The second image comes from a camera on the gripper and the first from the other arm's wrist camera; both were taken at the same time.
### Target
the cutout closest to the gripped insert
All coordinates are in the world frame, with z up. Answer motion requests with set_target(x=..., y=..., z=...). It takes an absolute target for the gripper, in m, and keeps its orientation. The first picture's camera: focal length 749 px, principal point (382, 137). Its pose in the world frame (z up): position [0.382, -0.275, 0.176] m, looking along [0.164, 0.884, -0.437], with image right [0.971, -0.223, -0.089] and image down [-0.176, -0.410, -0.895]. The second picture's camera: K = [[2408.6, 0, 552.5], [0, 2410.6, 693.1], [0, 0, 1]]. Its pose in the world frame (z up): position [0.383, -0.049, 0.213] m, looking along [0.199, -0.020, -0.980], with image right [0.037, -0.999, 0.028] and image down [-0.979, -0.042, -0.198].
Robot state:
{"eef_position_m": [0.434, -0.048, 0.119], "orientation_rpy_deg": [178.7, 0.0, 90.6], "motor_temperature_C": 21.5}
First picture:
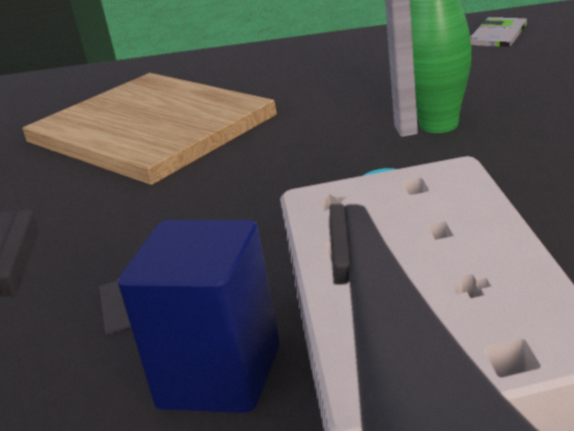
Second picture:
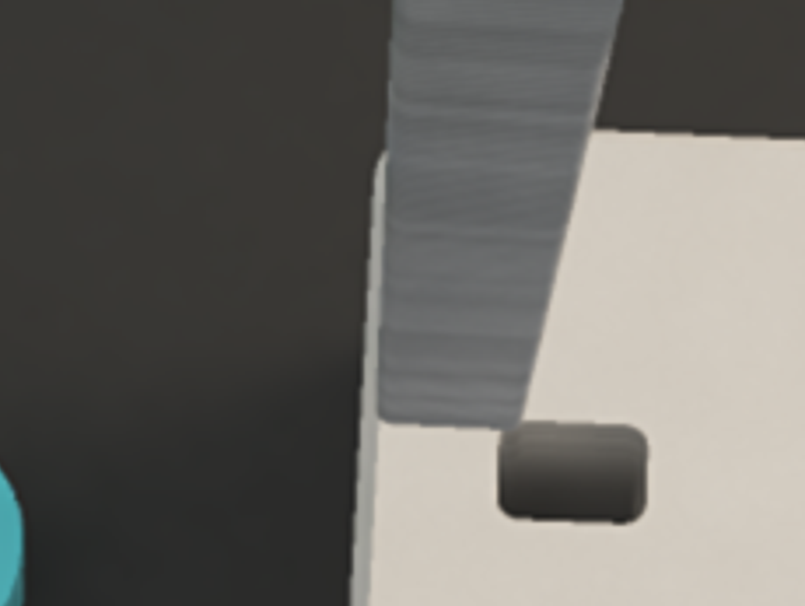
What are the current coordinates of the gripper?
[0.434, -0.048, 0.119]
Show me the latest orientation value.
[178.7, 0.0, 90.6]
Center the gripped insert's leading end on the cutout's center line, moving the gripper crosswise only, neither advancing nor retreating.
set_target(x=0.434, y=-0.057, z=0.119)
